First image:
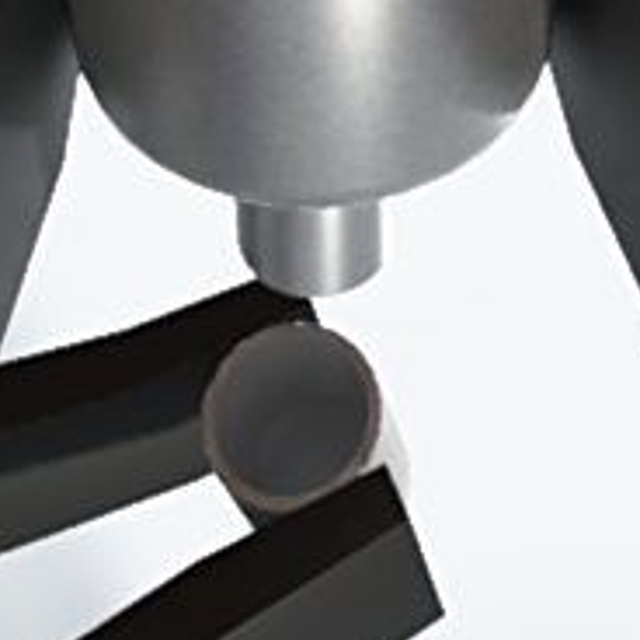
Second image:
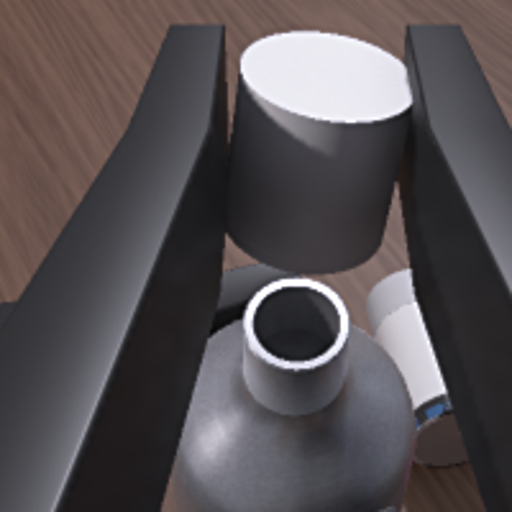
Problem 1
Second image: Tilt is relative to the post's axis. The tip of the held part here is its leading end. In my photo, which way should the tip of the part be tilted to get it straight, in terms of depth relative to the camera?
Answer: Away from the camera
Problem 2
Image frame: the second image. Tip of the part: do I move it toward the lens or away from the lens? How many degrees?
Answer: Away from the lens, 15°
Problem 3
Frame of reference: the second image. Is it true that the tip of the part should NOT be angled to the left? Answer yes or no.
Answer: yes
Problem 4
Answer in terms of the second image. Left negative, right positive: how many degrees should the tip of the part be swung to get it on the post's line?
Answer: 6°
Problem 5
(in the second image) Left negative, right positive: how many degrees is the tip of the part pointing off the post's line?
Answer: -6°
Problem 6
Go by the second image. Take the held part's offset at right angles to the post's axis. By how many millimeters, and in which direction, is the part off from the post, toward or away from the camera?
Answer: 3 mm toward the camera
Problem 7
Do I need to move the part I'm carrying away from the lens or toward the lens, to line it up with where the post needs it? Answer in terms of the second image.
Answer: I need to move it away from the lens.
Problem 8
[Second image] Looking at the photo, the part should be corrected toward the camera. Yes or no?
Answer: No
